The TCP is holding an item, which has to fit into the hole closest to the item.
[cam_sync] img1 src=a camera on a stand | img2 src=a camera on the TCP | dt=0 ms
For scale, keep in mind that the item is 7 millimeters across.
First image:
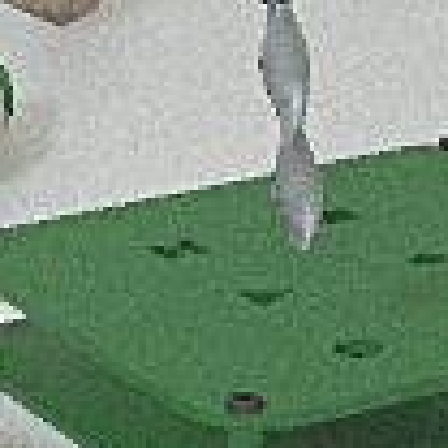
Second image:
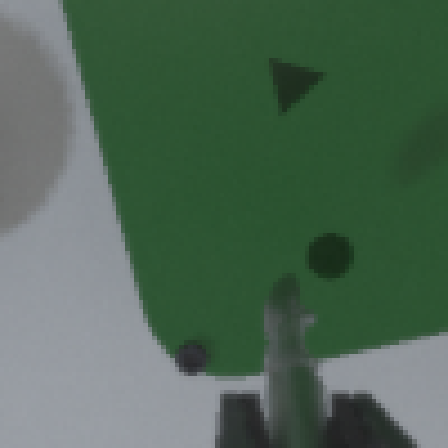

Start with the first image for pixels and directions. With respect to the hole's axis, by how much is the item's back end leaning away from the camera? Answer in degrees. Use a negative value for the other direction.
-1
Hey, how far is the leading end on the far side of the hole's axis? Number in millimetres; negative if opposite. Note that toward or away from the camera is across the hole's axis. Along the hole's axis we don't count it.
-3
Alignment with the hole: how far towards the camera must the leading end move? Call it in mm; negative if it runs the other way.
-3
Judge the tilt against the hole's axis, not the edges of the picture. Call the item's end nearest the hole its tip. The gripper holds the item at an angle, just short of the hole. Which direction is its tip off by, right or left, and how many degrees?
Right, 3 degrees
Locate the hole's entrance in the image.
(358, 347)
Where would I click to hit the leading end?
(302, 243)
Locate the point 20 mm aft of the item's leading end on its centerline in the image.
(288, 103)
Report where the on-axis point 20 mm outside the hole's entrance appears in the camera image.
(353, 211)
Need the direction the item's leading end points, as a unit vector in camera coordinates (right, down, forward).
[0.08, 0.94, 0.34]
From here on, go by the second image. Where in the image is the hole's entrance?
(330, 256)
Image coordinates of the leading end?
(287, 296)
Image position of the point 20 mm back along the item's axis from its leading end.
(291, 345)
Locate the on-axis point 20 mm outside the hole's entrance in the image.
(345, 299)
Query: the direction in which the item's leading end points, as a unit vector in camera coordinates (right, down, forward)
[0.08, -0.32, 0.94]
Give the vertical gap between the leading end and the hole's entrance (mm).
17
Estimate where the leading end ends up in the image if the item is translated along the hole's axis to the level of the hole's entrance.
(279, 260)
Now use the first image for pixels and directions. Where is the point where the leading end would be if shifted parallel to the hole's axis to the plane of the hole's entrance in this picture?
(307, 356)
